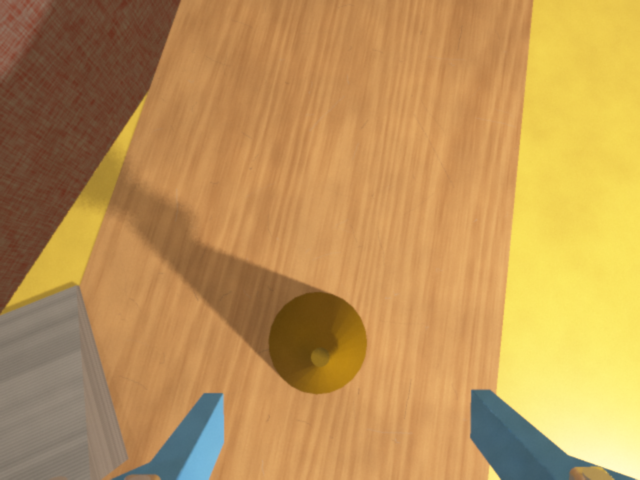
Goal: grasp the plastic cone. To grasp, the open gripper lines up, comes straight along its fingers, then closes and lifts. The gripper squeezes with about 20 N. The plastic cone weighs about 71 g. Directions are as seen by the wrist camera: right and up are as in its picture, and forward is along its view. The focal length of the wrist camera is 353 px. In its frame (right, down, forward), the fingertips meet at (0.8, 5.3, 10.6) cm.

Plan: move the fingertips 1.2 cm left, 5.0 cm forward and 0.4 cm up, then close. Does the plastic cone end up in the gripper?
Yes.
